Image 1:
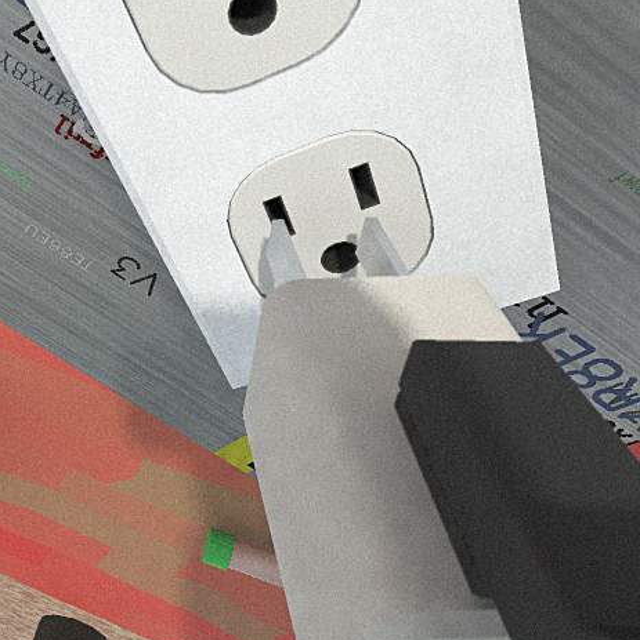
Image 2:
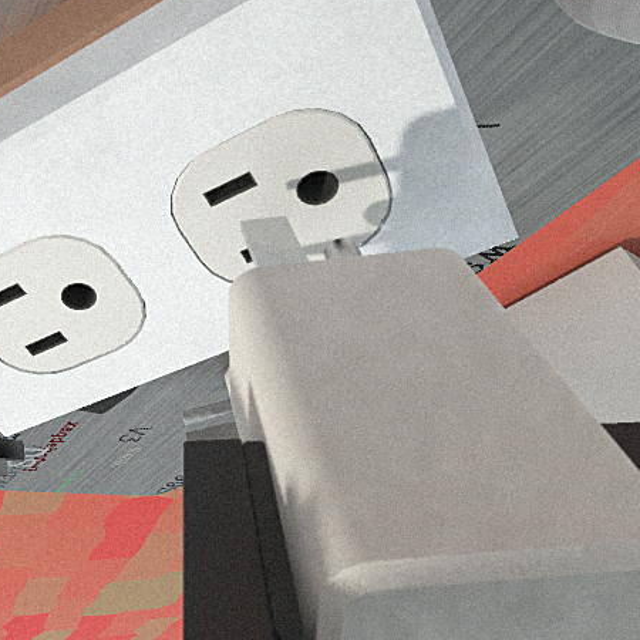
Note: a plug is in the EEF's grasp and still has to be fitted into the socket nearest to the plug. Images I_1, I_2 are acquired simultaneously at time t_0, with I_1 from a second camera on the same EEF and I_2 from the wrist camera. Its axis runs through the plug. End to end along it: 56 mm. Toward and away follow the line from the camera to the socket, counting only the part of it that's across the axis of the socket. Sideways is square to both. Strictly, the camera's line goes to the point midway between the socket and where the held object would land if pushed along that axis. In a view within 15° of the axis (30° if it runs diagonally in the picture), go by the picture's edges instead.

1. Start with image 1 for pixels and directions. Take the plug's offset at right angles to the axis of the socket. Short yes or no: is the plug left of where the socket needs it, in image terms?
Yes

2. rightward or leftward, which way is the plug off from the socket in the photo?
leftward

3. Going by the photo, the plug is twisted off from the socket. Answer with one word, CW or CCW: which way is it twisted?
CW

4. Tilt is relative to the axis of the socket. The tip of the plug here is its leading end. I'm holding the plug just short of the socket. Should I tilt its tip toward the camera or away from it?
Away from the camera.

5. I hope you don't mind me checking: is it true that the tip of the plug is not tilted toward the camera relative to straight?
No

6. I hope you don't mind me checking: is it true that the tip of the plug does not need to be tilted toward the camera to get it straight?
Yes
